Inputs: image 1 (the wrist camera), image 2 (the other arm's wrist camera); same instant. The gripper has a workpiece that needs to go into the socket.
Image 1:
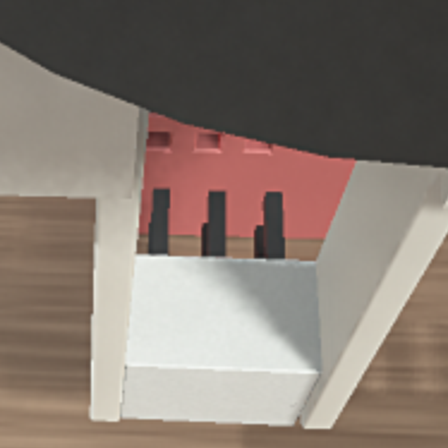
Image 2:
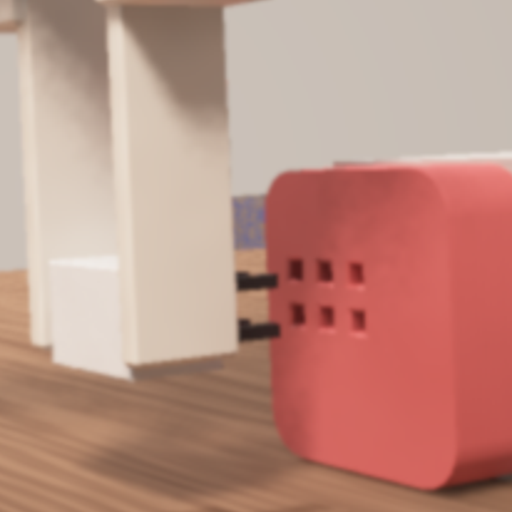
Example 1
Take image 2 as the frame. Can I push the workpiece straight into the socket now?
Yes. It's lined up and straight, so slide it straight in.
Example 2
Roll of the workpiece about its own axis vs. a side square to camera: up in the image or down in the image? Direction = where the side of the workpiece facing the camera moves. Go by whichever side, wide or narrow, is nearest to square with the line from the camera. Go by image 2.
down
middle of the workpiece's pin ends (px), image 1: [212, 212]
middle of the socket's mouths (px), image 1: [211, 125]
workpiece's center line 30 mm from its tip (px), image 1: [214, 395]
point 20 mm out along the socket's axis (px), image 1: [213, 233]
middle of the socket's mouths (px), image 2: [324, 295]
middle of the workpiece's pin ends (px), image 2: [246, 301]
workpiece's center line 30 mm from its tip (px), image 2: [89, 318]
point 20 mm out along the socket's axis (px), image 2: [229, 306]
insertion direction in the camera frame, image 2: [0.88, -0.05, 0.47]
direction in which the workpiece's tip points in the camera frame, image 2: [0.89, -0.05, 0.46]
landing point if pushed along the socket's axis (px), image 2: [324, 293]
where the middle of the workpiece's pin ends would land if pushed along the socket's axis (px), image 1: [211, 124]
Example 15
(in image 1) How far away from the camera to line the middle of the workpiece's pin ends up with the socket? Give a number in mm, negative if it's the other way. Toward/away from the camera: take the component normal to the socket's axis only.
0
